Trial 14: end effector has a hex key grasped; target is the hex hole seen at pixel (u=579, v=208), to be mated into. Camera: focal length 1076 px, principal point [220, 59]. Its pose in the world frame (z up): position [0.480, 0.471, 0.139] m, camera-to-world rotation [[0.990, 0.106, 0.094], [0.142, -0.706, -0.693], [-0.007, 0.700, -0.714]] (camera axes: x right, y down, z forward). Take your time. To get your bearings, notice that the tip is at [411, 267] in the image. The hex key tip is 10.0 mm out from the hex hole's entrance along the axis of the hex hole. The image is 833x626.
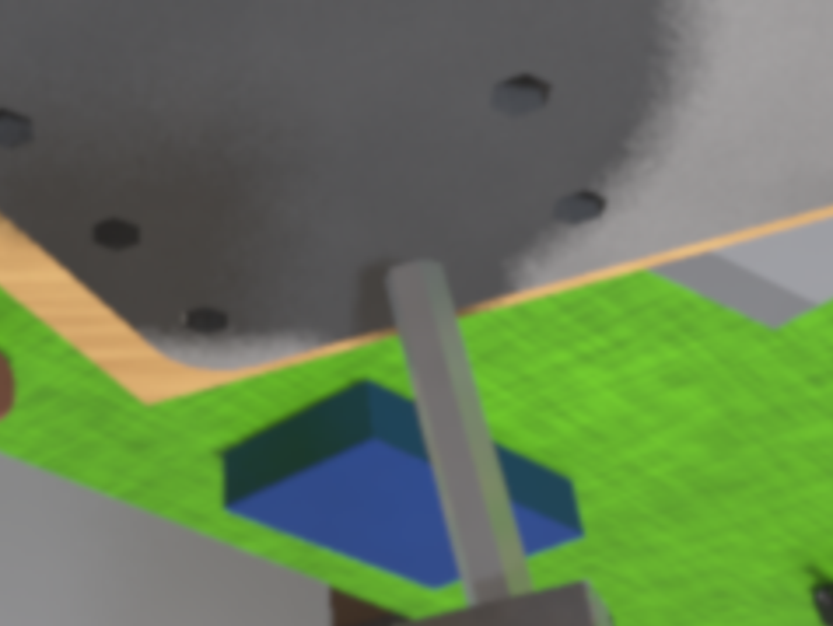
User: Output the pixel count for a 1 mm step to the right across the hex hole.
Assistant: 8.9
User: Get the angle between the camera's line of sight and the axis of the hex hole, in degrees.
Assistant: 54°
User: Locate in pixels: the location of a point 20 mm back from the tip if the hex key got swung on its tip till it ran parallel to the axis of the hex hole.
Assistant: [436, 443]
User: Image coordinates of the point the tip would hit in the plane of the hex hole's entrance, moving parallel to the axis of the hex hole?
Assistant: [401, 195]
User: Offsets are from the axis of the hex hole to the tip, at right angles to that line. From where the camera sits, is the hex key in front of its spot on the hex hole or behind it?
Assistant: in front
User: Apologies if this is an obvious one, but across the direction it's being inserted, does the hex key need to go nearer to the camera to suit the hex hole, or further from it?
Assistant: further
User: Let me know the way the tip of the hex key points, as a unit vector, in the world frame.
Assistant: [-0.20, 0.20, -0.96]
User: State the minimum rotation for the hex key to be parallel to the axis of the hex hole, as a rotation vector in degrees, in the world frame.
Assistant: [-12, -11, 0]
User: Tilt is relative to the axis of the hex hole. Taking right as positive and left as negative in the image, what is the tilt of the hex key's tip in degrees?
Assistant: -5°
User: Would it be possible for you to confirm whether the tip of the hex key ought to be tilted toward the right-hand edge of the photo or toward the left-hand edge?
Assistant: It ought to be tilted toward the right-hand edge.
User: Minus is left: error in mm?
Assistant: -19 mm
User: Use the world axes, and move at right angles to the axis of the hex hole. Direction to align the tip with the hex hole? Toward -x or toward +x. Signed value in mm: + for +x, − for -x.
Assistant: 21
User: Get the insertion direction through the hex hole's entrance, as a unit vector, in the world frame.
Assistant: [0.00, 0.00, -1.00]
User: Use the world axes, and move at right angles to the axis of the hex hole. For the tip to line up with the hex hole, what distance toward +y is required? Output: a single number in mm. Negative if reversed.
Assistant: 1
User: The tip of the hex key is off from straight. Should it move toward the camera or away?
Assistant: away
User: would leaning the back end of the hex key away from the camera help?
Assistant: no
